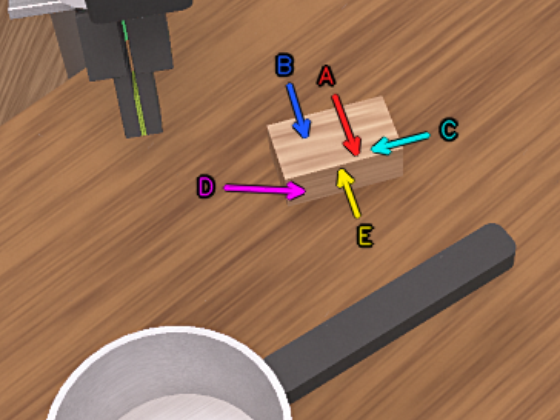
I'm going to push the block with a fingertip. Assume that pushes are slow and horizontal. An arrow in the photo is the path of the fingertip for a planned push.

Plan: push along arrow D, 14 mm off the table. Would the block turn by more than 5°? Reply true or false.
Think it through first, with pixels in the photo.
The push goes from (226, 187) to (301, 191).
In the photo, it goes mostly right.
The center of mass is at (335, 150).
The push's line passes below the center of mass.
Pushing right, below the center of mass, turns it counterclockwise.
Answer: true
